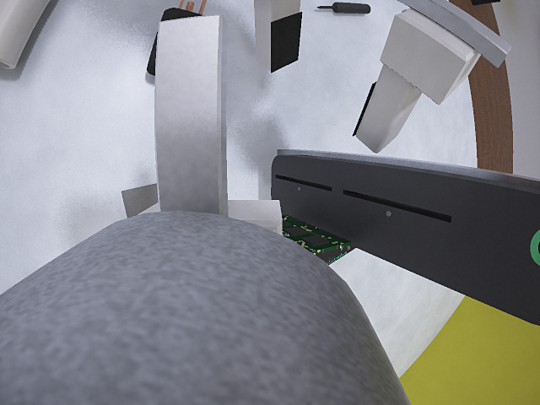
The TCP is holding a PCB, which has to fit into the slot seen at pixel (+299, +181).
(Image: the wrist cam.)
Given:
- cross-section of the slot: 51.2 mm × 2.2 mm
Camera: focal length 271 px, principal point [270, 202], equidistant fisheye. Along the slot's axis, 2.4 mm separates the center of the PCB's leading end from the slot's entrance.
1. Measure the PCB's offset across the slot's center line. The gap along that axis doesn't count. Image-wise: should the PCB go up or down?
Up
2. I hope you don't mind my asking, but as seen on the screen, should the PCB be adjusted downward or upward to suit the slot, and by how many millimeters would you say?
Upward, 24.4 mm
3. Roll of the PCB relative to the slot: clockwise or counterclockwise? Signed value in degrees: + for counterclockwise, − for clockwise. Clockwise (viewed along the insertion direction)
0
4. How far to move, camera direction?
11.1 mm away from the camera.
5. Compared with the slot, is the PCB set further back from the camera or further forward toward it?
Further forward
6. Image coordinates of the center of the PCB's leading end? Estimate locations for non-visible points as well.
[314, 227]
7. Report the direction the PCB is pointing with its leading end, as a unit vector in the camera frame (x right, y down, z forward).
[0.87, -0.08, 0.49]
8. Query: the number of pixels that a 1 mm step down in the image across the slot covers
1.9
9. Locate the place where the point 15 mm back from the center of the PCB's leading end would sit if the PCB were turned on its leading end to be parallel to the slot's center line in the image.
[289, 232]
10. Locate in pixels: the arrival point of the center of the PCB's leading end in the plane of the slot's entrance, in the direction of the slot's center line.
[318, 227]
